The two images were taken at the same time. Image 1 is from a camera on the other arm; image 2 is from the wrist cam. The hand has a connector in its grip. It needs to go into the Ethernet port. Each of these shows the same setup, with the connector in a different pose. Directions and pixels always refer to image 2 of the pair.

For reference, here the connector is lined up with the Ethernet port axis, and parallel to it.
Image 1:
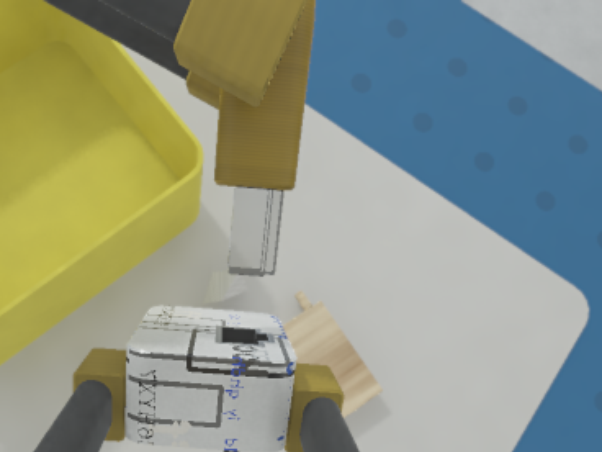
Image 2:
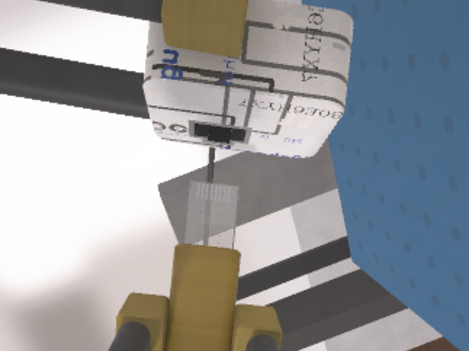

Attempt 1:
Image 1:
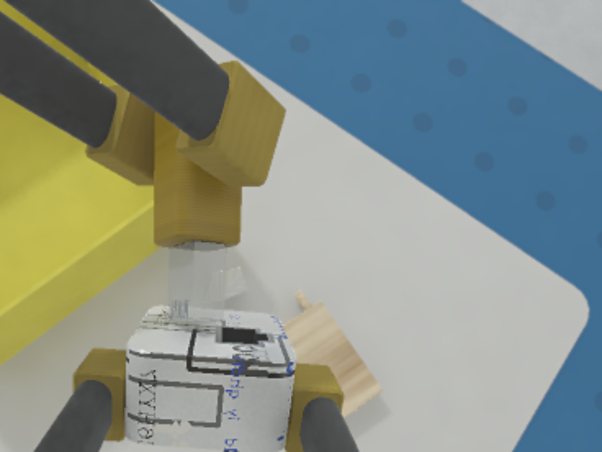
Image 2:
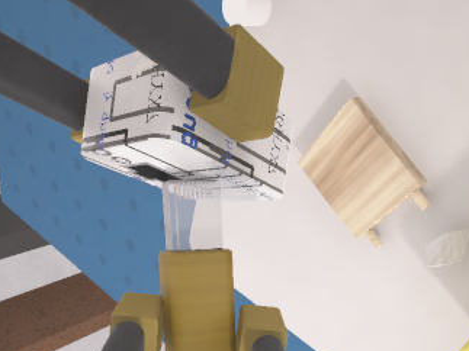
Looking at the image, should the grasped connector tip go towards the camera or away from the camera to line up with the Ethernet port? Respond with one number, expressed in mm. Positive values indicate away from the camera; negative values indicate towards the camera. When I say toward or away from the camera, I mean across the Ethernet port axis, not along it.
+5.6
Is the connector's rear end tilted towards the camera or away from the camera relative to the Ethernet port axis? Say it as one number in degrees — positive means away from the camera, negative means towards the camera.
+6.5
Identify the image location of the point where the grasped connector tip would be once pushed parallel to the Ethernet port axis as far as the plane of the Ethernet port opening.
(191, 173)
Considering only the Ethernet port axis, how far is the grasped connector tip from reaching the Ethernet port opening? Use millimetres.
1.8 mm
